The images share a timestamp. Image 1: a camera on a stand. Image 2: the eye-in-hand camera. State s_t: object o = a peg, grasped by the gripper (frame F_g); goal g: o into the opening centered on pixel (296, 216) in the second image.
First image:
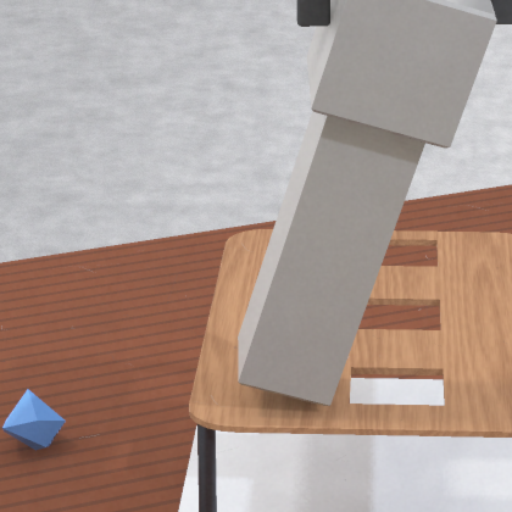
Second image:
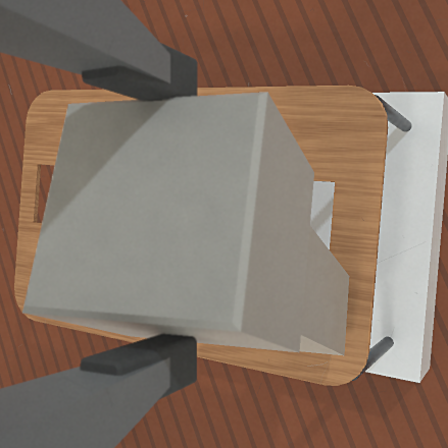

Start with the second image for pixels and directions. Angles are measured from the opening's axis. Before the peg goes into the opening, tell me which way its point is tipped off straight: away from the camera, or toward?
Away

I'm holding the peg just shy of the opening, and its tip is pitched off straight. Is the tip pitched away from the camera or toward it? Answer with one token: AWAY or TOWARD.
AWAY

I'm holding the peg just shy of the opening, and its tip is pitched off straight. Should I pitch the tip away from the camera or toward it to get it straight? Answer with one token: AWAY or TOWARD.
TOWARD

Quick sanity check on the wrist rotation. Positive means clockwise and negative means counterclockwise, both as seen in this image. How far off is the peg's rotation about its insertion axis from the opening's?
-5.0°

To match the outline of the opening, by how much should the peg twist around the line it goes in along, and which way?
Clockwise, 5.0°.

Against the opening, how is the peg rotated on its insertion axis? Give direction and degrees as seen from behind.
Anticlockwise 5.0°

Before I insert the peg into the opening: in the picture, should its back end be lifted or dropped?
Dropped

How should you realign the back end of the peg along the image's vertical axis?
Tilt it down

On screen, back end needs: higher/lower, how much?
Lower, 14.9°

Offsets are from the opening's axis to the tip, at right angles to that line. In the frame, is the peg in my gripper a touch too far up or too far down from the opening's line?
down
